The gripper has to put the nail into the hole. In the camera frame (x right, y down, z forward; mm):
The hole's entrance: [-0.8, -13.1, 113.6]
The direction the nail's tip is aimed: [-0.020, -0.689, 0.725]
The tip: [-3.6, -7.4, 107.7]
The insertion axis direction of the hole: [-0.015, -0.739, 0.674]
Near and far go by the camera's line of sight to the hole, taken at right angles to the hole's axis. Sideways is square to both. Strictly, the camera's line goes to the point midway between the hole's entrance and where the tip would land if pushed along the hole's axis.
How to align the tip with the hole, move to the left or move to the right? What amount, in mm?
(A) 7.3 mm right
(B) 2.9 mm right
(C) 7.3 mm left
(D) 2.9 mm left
B

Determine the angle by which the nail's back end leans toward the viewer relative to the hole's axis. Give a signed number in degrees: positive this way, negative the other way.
4.1

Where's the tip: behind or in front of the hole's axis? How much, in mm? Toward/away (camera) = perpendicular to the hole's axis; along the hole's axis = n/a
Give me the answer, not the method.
in front, 0.5 mm

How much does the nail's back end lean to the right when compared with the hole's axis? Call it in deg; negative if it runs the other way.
0.2
